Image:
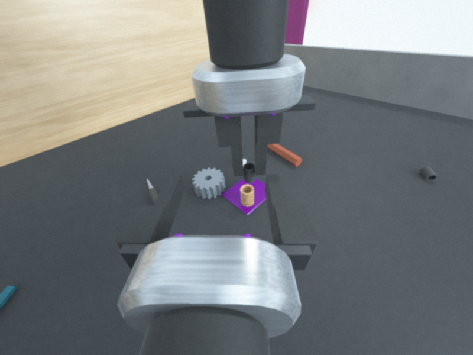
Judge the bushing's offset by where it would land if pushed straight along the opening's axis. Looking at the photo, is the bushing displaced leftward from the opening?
No

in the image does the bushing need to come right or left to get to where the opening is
left

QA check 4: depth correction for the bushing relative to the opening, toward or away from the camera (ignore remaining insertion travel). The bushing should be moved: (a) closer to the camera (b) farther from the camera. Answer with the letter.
b
